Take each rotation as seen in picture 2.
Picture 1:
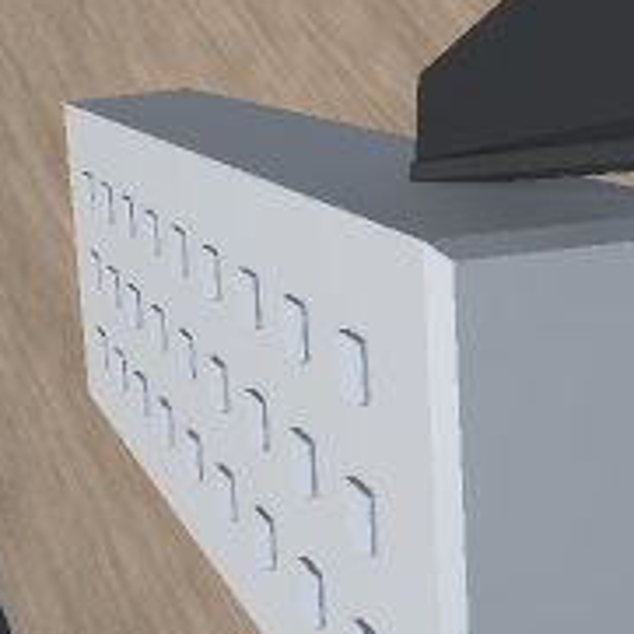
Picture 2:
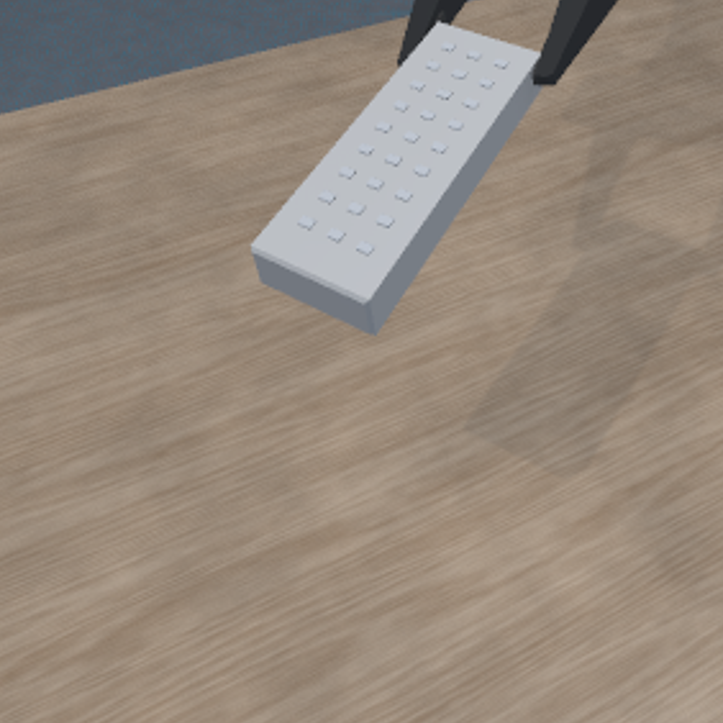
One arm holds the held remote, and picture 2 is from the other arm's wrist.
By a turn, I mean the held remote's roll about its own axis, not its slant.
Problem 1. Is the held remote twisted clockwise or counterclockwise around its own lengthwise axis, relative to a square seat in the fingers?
clockwise
